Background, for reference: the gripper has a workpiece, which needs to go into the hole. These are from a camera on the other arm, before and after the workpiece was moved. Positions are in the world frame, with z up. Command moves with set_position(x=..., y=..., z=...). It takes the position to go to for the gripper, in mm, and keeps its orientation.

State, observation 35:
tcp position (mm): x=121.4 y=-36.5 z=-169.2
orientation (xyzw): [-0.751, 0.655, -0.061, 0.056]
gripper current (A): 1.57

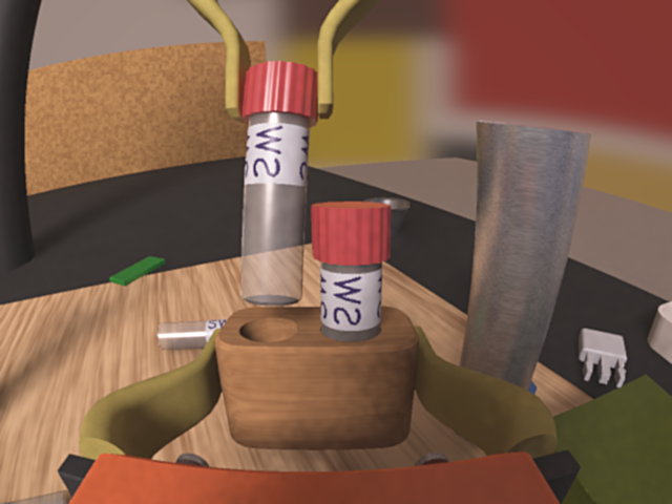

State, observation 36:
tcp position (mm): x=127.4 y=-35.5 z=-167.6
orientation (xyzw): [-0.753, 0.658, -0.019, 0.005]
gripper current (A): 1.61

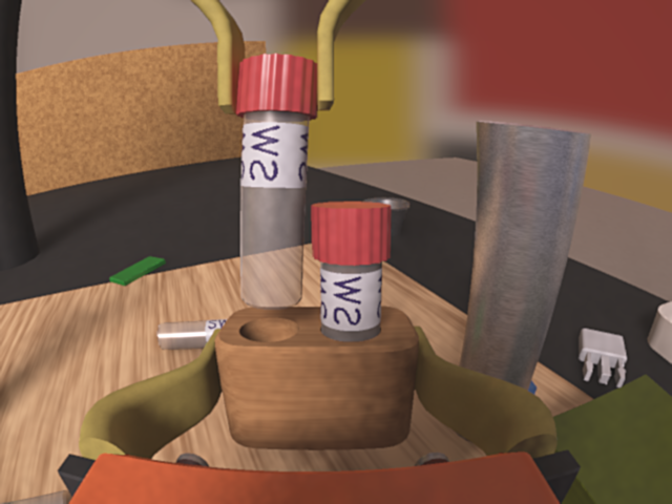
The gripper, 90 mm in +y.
set_position(x=127.4, y=54.5, z=-167.6)
